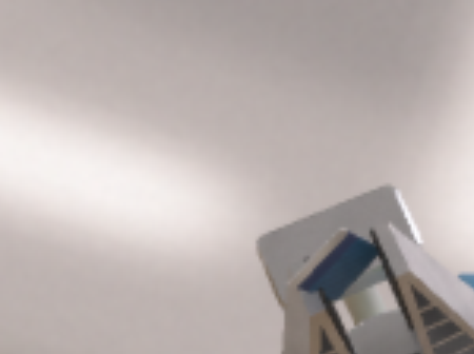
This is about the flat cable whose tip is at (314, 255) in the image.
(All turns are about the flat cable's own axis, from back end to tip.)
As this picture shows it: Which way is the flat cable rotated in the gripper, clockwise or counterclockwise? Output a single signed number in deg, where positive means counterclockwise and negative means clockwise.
20.1
